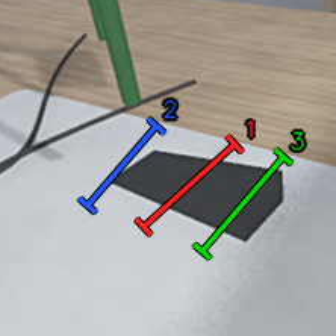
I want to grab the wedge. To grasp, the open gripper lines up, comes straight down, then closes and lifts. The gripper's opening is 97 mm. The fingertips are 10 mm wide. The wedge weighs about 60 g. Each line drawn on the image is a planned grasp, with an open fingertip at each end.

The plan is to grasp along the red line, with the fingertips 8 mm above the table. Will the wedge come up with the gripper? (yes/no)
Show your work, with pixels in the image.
Open fingertips: [143, 226] and [234, 144]
Way in: clear.
The fingers overlap it by 7 mm from their tips.
Width at the pads: 42 mm
Once gripped, the pads press on it about 5° from head-on.
Weight: about 60 g
Center of mass: [210, 189], 15 mm horizontally from the middle of where it's gripped
The pads can hold that.
Answer: yes
